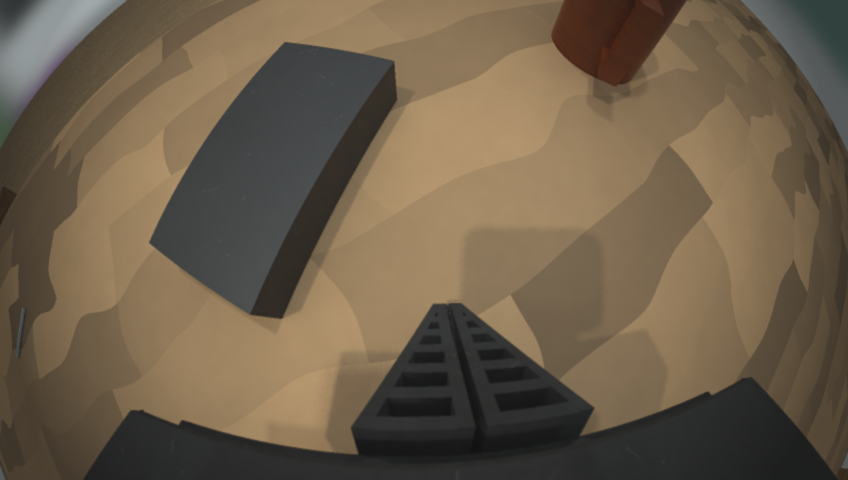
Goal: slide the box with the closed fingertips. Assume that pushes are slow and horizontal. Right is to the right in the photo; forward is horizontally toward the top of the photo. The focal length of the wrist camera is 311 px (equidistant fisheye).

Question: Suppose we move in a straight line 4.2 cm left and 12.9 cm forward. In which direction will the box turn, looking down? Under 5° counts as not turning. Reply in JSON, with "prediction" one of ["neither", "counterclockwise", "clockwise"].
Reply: {"prediction": "counterclockwise"}

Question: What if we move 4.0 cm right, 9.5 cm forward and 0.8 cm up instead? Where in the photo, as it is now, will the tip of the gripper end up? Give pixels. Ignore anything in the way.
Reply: (529, 96)

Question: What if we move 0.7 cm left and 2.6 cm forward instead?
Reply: (427, 248)

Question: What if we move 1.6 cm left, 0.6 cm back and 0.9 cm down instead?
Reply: (399, 338)
